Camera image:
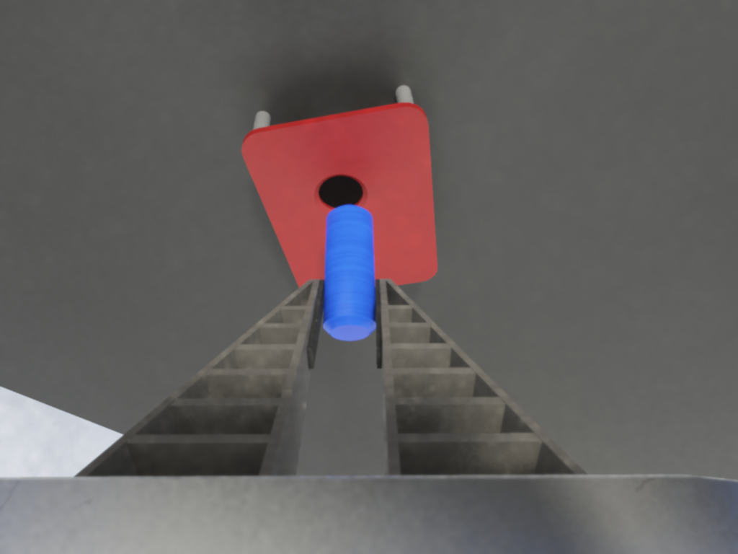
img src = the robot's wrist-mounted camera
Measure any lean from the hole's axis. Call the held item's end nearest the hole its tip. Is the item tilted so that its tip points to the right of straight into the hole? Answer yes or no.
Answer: yes

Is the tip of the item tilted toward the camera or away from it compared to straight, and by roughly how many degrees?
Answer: Toward the camera, 11°

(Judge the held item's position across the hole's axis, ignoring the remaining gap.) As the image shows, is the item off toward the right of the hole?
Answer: Yes

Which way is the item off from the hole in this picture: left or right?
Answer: right

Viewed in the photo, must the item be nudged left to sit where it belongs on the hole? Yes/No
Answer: Yes

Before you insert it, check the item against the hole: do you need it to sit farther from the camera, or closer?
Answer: Farther
